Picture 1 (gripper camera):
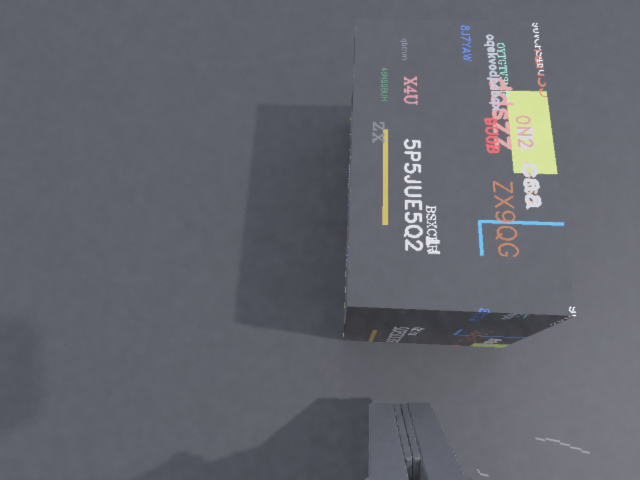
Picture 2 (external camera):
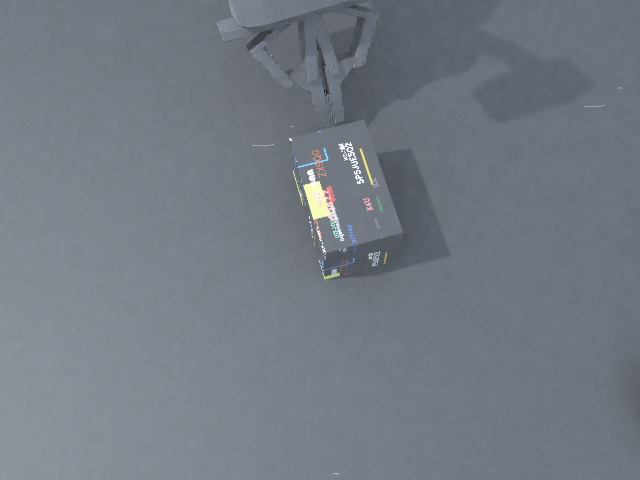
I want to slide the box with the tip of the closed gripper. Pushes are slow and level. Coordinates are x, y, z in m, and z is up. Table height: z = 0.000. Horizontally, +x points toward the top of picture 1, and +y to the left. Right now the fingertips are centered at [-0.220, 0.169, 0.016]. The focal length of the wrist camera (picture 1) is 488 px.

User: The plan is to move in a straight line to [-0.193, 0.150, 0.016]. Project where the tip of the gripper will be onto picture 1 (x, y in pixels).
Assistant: [467, 309]

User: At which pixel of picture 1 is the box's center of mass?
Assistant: [433, 192]

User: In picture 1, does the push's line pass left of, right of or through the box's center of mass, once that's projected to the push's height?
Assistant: Right of it

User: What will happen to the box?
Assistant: It slides, and turns counterclockwise by about 10° (seen from above).

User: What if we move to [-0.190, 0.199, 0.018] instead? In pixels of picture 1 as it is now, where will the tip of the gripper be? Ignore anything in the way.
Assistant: [276, 297]

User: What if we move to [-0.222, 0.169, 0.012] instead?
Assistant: [398, 431]

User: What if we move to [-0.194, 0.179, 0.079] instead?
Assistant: [371, 222]
